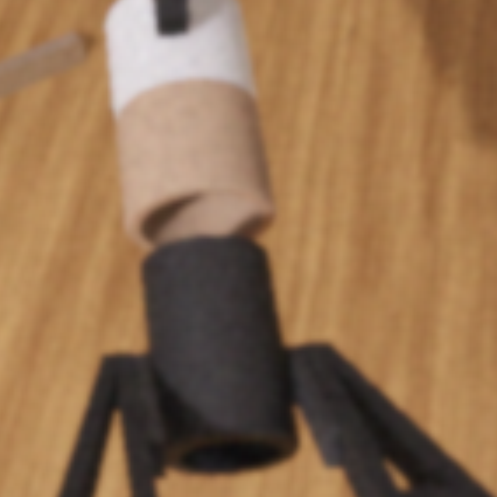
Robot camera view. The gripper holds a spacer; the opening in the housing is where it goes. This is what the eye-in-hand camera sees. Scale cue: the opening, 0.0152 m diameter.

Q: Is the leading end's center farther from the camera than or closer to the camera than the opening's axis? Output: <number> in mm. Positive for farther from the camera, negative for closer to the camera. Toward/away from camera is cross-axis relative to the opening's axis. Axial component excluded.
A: -9
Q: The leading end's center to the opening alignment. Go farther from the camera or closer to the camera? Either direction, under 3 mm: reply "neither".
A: Farther
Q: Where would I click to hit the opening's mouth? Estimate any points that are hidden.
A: (201, 224)
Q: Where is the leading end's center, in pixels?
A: (204, 263)
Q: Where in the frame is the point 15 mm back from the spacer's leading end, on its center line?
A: (222, 397)
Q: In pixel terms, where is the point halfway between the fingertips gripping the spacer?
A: (216, 365)
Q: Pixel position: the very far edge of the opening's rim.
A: (204, 251)
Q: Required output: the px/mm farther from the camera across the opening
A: 3.8
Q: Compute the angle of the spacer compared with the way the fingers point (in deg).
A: 44
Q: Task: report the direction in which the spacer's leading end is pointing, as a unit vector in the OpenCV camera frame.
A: [-0.05, -0.79, 0.61]
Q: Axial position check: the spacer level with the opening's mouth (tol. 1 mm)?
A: No
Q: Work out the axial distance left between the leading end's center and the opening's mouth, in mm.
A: 9
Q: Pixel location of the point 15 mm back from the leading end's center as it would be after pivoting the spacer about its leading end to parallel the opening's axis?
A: (222, 397)
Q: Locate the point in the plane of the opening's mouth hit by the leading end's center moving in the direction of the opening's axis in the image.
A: (194, 190)
